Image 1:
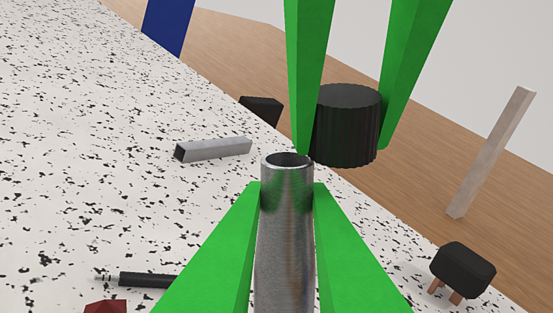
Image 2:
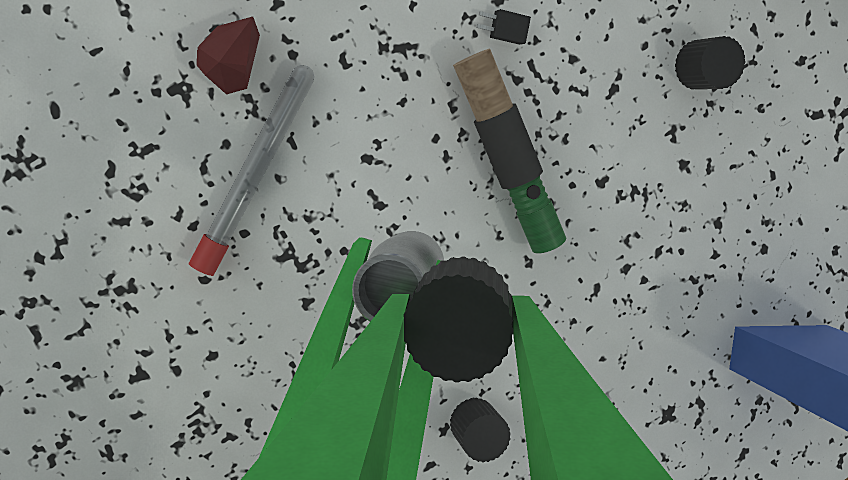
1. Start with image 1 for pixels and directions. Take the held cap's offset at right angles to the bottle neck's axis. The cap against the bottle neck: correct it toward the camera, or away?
toward the camera

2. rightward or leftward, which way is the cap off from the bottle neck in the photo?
rightward

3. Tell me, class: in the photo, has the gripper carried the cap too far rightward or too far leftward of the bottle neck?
It has carried it too far rightward.

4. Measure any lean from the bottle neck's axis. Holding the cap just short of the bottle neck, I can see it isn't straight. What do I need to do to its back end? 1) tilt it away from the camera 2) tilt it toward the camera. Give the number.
1

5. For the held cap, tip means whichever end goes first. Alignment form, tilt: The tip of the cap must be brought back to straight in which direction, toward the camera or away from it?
The tip must be brought back 7° toward the camera.

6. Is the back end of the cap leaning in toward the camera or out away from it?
toward
